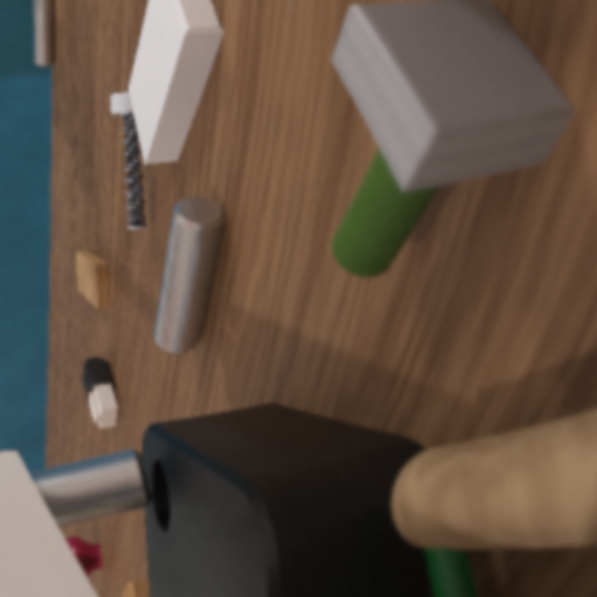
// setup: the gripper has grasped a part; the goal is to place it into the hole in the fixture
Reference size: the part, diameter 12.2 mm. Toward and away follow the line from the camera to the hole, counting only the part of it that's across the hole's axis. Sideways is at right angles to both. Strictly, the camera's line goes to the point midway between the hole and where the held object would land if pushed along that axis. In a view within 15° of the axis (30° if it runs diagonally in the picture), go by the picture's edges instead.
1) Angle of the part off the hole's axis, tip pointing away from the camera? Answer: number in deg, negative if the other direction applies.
-10
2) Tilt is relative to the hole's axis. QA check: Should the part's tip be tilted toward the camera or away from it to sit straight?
The tip should be tilted 10° away from the camera.
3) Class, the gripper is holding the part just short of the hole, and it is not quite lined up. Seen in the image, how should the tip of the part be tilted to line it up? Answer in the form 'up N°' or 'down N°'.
down 7°
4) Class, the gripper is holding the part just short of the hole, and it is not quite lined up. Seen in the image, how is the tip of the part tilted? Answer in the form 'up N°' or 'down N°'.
up 7°
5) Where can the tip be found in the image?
(145, 475)
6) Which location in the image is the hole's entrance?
(159, 494)
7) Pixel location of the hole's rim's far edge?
(151, 495)
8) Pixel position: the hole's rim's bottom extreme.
(164, 530)
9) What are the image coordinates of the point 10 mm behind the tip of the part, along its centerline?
(93, 488)
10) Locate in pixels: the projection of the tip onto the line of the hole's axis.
(145, 497)
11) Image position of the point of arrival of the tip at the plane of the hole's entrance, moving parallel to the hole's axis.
(160, 473)
